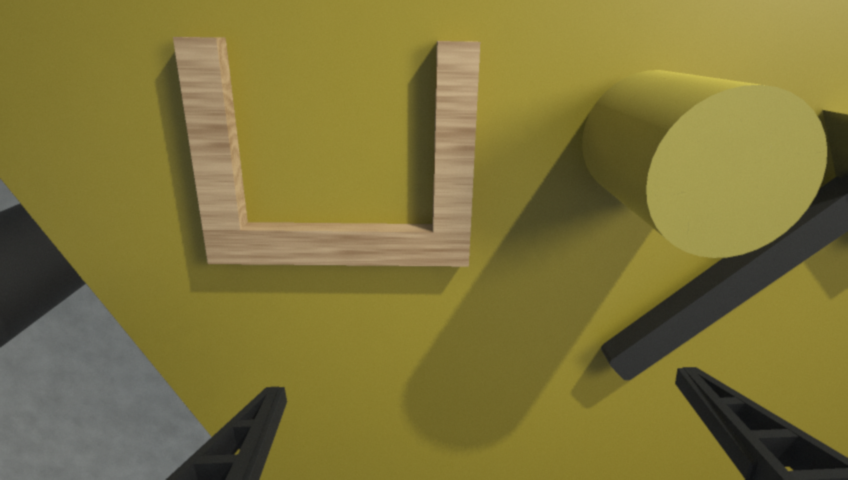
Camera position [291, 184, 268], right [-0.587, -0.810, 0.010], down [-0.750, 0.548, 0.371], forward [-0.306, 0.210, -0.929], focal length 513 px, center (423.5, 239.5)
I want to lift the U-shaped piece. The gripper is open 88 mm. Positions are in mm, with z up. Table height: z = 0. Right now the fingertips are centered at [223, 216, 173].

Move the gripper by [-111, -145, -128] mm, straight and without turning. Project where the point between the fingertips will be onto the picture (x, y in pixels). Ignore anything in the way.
[840, 216]

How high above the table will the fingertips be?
44 mm

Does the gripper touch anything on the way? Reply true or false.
true

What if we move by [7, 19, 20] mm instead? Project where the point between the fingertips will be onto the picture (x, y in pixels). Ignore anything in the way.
[388, 475]

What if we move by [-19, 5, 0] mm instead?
[508, 446]

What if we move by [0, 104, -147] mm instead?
[288, 306]
